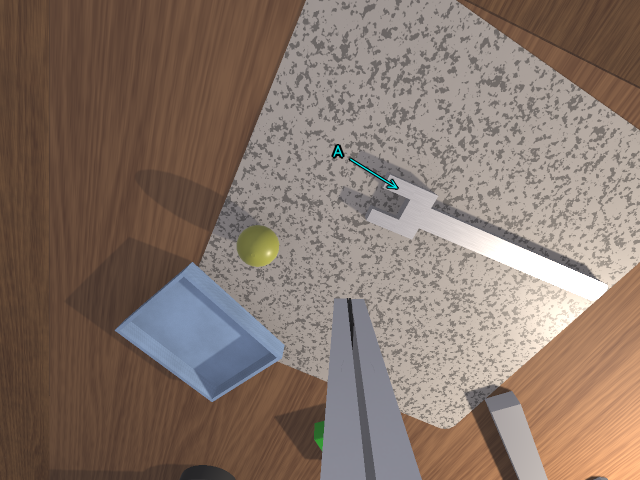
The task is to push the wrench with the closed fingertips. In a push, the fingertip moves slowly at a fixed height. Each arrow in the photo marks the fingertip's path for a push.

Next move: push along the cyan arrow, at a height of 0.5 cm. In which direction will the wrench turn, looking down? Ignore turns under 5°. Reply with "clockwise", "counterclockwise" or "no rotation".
no rotation
